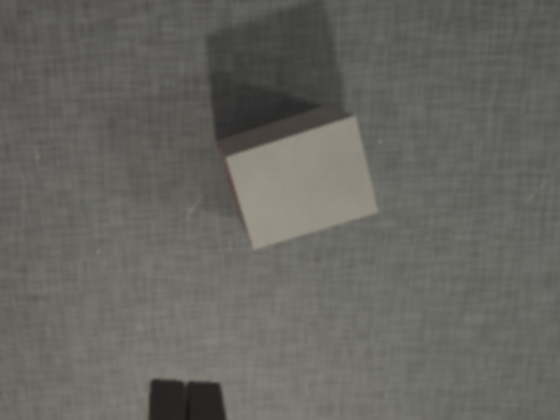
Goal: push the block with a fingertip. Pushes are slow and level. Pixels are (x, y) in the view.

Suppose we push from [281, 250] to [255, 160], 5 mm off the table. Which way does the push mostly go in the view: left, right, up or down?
up

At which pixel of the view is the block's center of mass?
[290, 173]

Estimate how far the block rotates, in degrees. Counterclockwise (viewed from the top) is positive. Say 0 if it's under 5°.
-44
